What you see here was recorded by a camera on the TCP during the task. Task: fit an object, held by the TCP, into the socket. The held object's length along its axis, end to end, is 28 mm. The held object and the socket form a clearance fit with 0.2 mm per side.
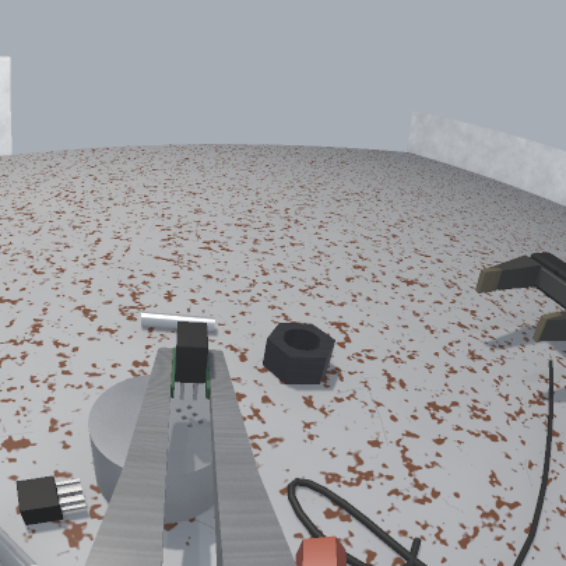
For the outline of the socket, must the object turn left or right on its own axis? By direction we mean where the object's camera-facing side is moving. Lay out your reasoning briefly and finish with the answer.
Across its bottom, its midline runs from (180, 389) to (196, 390)
Matched to the socket, that would run from (180, 392) to (195, 388)
So it's rolled about 28° left
Answer: Right

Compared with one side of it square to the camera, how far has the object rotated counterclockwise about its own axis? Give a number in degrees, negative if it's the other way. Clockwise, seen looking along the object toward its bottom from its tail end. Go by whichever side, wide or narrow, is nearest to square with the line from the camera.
2

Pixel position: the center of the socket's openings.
(189, 415)

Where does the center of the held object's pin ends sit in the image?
(188, 390)

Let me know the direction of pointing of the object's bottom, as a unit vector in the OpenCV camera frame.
[-0.06, 0.89, 0.46]

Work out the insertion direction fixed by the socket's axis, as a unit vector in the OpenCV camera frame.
[-0.06, 0.90, 0.43]

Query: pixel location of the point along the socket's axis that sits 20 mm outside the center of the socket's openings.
(192, 379)

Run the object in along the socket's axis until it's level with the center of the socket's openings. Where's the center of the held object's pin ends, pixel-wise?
(186, 418)

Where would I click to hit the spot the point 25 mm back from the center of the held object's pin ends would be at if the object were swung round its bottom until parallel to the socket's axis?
(191, 338)
